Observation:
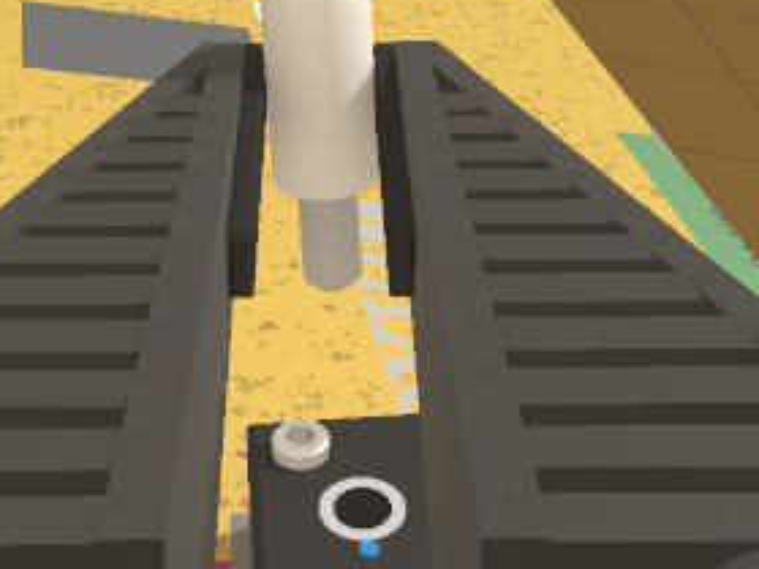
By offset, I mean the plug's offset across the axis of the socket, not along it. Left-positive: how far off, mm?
3 mm
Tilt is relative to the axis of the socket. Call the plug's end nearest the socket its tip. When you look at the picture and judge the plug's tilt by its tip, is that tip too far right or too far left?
The tip is too far right.
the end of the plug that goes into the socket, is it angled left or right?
right
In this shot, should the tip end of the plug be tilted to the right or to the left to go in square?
It should be tilted to the left.
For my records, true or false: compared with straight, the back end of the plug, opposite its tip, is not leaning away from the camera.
False
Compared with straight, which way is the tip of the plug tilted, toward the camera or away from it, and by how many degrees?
Toward the camera, 2°
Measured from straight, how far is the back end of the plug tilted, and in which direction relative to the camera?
2°, away from the camera
